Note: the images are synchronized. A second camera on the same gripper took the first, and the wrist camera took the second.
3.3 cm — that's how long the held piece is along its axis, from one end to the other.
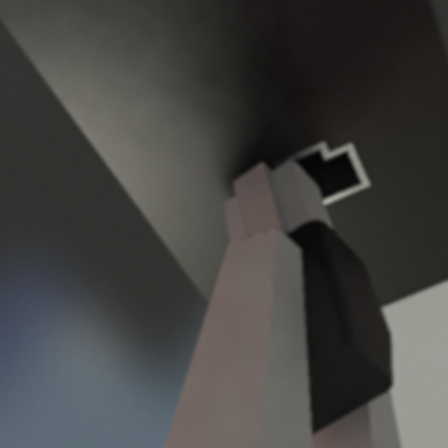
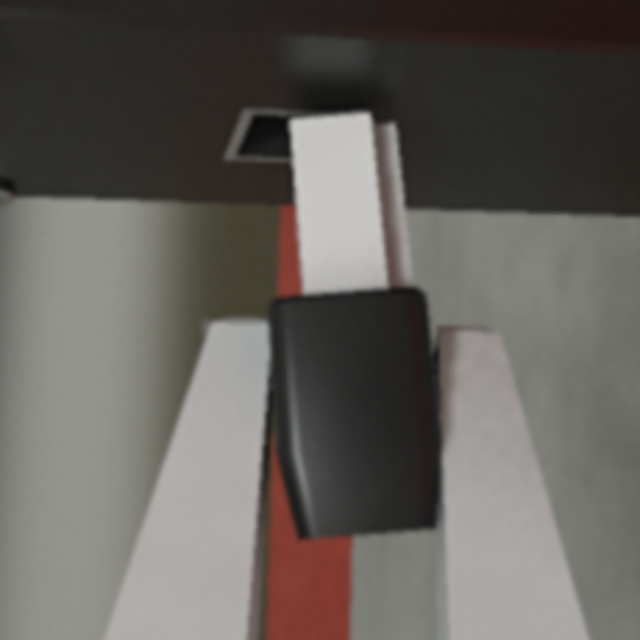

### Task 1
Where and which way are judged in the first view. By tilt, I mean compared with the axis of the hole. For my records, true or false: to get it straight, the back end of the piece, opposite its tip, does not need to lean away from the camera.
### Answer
False

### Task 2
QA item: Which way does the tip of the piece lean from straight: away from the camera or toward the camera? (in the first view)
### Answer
The tip leans 3° away from the camera.

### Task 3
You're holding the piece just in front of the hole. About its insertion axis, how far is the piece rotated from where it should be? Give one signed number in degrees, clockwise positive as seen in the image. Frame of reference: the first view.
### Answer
-12°

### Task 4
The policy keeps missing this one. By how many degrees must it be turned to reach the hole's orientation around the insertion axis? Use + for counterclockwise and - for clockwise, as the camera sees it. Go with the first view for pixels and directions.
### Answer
-12°

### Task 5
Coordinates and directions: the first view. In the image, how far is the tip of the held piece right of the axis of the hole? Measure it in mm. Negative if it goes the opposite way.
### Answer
-6.3

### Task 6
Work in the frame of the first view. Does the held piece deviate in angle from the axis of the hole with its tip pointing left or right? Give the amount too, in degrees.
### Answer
0 degrees

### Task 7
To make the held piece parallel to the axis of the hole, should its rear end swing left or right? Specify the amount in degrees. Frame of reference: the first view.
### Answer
0 degrees

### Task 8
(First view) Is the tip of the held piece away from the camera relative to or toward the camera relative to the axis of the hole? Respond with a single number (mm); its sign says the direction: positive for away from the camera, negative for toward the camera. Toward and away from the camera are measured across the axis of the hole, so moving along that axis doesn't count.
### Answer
-2.5

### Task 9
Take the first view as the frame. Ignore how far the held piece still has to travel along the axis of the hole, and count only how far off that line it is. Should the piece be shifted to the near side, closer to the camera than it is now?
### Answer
No
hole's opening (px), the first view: [314, 184]
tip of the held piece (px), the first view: [270, 194]
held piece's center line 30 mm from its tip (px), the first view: [318, 372]
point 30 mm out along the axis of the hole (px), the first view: [377, 362]
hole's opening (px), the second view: [282, 137]
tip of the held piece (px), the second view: [331, 135]
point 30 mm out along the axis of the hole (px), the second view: [286, 480]
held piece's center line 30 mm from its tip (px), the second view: [363, 498]
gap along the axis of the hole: 1.7 mm
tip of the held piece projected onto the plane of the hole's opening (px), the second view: [330, 117]
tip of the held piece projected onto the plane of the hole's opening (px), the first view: [268, 185]
